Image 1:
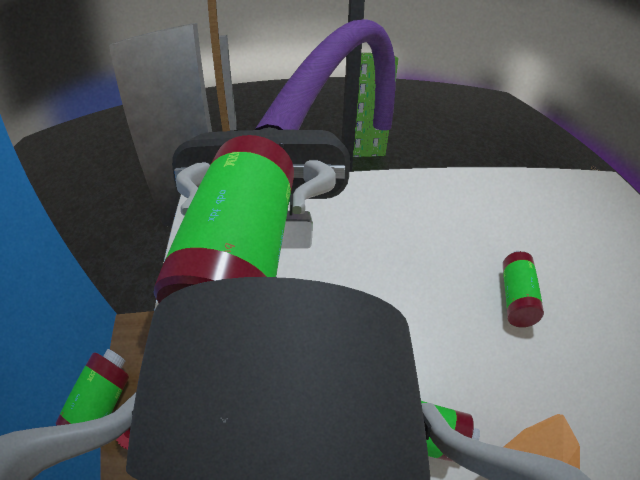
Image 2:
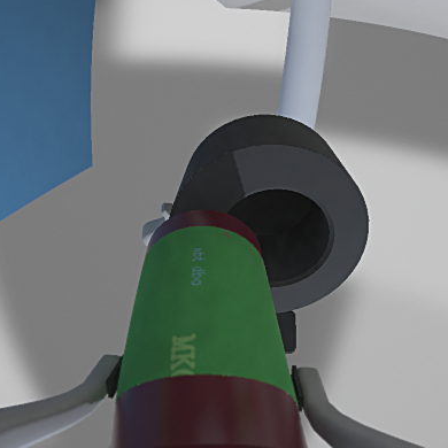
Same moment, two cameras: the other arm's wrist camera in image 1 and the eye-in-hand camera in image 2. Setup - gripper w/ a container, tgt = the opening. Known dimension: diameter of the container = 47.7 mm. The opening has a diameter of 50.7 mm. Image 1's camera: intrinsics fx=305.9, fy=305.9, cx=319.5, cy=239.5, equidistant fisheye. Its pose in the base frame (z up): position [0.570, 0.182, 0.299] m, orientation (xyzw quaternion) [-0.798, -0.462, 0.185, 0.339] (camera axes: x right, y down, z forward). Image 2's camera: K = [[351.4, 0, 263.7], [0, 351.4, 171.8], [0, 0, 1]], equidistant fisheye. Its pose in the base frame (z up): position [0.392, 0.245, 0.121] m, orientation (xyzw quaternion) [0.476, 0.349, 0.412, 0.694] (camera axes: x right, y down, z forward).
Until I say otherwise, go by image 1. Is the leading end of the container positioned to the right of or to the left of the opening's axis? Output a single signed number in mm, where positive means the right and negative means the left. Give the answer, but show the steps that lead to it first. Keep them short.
Leading end at x=209, y=314, opening at x=286, y=346
Gap along the axis ≈ 11.7 mm
Pushed straight in, it lands at x=204, y=342
Its miss has a component of 82.3 px to the left
Scale that way ≈ 2.72 px/mm
Offset = 82.3 / 2.72 = 30.3 mm
Final answer: -30.3
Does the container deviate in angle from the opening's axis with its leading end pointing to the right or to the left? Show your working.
Leading end at x=209, y=314
50 mm back along its center line: x=235, y=221
If it were straight, that would be at x=228, y=221
The difference has a component of 7.8 px to the right
At about 2.03 px/mm, that's 7.8 / 2.03 = 3.8 mm
Its rear end leans asin(3.8 / 50) = 4° that way, so its leading end points to the left
Final answer: Left
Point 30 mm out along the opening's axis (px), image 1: x=288, y=278
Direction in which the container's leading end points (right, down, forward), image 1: [-0.05, 0.75, -0.66]
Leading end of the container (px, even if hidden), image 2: x=204, y=257
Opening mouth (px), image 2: x=275, y=241
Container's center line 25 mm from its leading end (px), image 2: x=203, y=297
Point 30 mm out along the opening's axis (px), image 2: x=281, y=285
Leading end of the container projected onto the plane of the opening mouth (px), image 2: x=206, y=241
